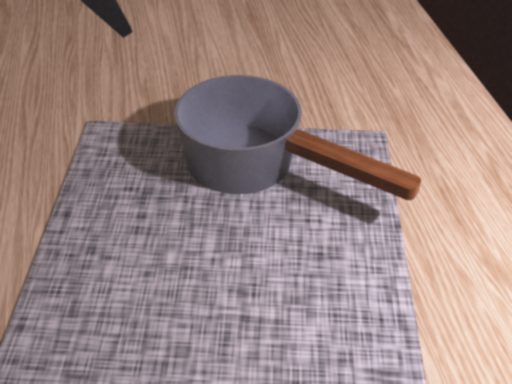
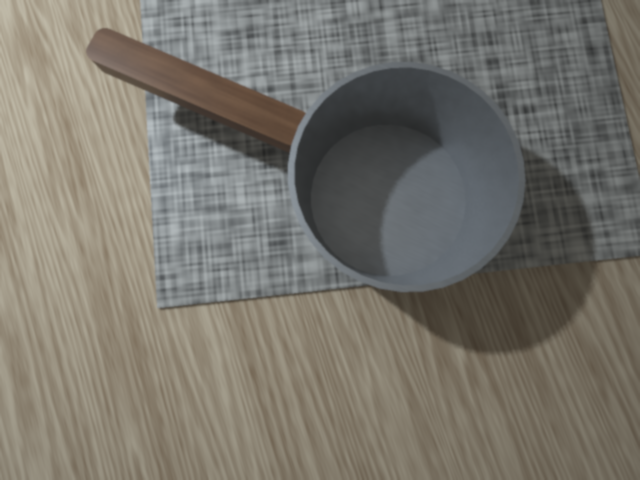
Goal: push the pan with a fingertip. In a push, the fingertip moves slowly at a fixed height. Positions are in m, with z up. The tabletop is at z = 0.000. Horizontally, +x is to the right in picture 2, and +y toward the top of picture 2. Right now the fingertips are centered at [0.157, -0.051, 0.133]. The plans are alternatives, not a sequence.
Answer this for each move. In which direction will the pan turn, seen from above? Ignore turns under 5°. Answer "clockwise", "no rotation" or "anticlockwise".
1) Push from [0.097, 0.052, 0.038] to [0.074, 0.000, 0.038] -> clockwise
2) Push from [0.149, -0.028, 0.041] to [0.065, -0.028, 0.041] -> no rotation
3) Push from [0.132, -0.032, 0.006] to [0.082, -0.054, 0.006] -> clockwise
